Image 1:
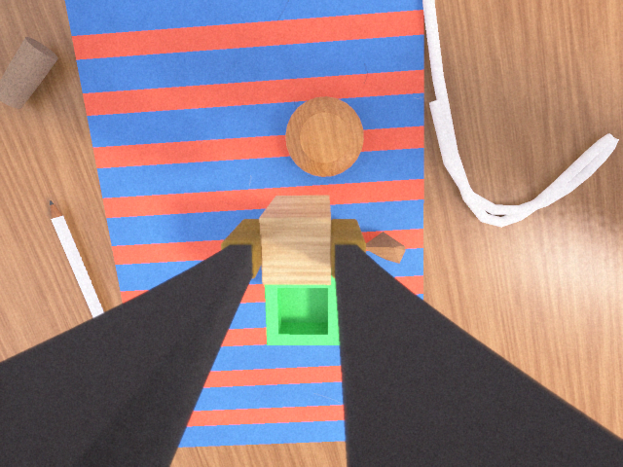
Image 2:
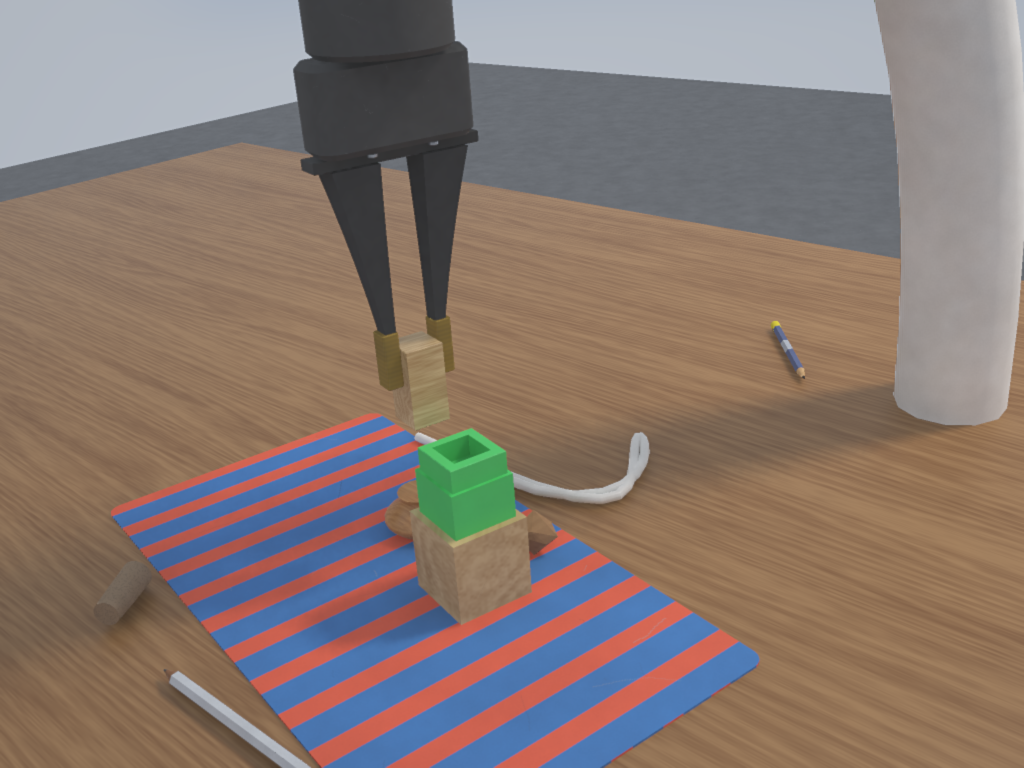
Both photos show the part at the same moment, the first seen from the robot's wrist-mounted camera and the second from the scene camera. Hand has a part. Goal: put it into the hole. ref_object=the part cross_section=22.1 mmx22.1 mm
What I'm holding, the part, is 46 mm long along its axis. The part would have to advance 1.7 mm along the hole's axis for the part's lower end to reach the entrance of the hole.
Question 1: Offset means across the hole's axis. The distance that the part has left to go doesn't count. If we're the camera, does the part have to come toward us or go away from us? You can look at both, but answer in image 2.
toward us
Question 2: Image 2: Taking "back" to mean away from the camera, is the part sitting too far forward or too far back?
too far back
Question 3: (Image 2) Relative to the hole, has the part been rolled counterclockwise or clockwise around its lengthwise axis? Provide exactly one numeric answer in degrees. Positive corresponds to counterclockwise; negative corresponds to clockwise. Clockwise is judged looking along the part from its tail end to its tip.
0
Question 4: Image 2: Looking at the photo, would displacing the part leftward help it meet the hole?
No
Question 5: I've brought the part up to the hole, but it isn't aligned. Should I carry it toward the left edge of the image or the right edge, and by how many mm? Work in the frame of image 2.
The right edge, 19.1 mm
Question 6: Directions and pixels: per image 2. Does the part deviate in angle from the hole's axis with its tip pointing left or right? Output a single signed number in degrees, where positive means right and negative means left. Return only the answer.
0
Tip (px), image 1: x=303, y=221
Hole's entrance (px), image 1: x=303, y=311
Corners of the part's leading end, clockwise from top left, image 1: x=276, y=195, x=329, y=195, x=329, y=246, x=277, y=246
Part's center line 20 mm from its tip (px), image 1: x=300, y=232
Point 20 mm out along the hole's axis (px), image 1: x=300, y=332
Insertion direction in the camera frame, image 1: [0.02, -0.25, 0.97]
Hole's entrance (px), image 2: x=461, y=448
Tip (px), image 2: x=422, y=418
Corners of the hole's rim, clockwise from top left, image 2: x=431, y=447, x=468, y=434, x=491, y=450, x=454, y=463
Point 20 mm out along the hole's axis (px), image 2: x=458, y=415
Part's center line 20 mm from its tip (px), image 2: x=419, y=385
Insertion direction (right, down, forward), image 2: [0.06, 0.90, 0.43]
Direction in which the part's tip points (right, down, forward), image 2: [0.06, 0.90, 0.43]
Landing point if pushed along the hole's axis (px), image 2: x=423, y=420
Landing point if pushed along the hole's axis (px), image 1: x=303, y=220
